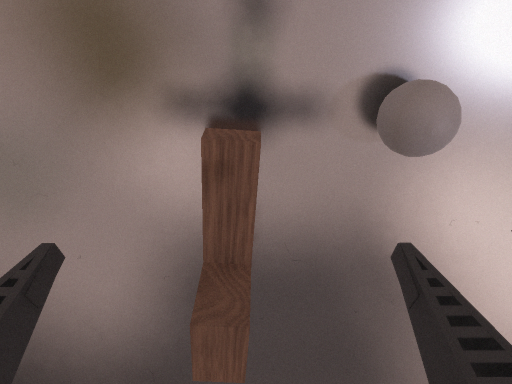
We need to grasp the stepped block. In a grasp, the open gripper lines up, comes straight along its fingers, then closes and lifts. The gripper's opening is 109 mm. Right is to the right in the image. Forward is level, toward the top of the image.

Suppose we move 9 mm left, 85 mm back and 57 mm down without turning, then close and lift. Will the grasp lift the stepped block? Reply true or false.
true

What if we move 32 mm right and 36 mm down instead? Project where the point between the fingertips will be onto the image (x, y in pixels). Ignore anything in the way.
(309, 195)

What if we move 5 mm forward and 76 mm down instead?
(238, 148)

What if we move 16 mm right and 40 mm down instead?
(270, 189)

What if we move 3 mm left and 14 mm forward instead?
(215, 213)

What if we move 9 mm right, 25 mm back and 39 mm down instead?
(255, 236)

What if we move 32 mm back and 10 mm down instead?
(232, 295)

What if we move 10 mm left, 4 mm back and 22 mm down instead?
(206, 221)

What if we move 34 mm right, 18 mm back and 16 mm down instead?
(316, 259)
